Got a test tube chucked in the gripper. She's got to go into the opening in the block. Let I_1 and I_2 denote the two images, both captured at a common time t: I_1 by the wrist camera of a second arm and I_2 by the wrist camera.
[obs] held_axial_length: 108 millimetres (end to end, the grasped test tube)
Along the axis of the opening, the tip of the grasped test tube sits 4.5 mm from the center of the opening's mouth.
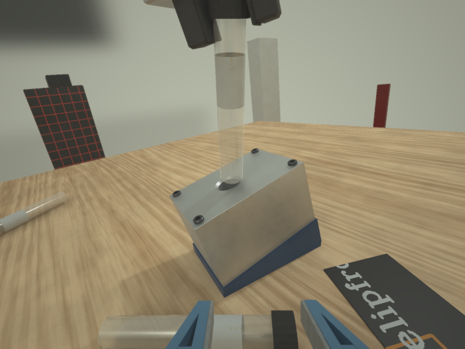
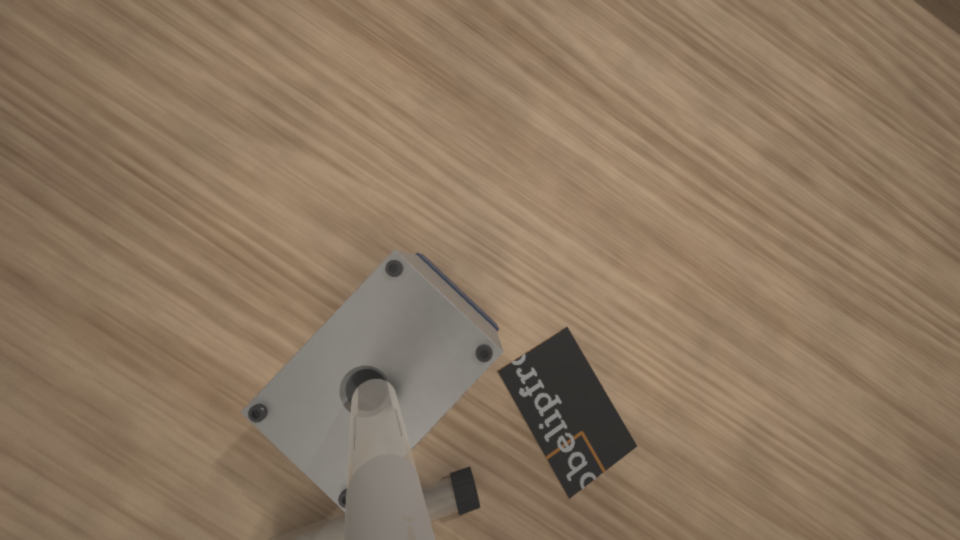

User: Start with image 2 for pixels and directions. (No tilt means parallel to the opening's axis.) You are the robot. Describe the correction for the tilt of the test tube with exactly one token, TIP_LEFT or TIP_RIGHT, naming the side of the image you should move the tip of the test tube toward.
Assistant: TIP_RIGHT

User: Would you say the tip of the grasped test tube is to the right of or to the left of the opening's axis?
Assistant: Right

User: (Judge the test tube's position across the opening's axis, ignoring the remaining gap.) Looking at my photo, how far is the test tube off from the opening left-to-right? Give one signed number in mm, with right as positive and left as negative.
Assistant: +4.9 mm

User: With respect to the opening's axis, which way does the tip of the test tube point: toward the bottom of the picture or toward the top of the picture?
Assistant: Up

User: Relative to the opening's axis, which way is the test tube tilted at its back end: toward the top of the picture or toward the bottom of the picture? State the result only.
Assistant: Down

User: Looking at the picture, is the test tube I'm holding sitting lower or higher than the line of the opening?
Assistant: lower

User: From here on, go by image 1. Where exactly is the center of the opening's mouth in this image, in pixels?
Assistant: [228, 182]

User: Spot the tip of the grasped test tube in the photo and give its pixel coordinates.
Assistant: [231, 177]

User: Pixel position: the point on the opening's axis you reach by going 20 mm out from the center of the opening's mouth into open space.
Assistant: [219, 159]

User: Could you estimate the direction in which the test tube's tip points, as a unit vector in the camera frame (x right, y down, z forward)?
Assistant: [0.01, 0.82, 0.57]

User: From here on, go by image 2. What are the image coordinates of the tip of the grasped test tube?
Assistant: [374, 399]

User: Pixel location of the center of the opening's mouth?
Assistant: [365, 391]

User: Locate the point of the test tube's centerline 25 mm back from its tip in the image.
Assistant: [377, 430]

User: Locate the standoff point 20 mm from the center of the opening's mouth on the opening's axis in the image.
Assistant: [346, 412]

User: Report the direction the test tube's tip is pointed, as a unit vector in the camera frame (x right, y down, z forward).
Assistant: [-0.32, -0.03, 0.95]

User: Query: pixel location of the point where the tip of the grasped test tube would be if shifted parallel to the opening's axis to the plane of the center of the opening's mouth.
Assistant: [377, 395]

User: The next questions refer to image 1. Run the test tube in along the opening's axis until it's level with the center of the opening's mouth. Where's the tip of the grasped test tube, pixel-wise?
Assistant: [233, 183]

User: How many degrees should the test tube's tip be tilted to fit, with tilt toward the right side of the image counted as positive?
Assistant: 16°

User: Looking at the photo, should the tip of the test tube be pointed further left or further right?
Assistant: It should be pointed further right.
